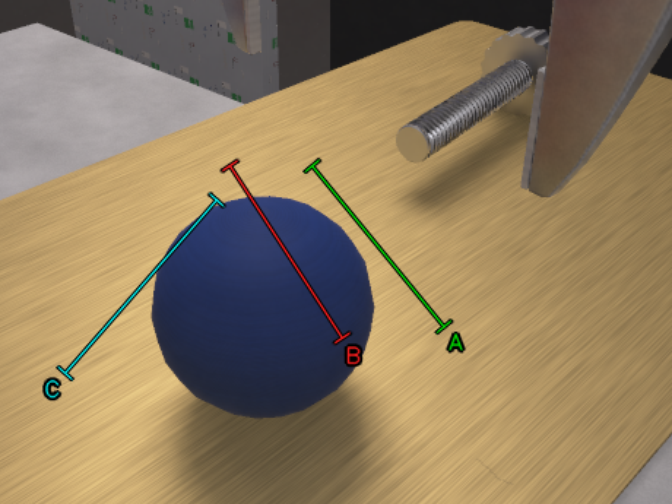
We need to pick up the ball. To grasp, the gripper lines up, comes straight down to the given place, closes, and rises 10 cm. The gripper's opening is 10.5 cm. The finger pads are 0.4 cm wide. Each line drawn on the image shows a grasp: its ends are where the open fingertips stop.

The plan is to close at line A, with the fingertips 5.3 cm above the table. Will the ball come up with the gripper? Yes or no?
No
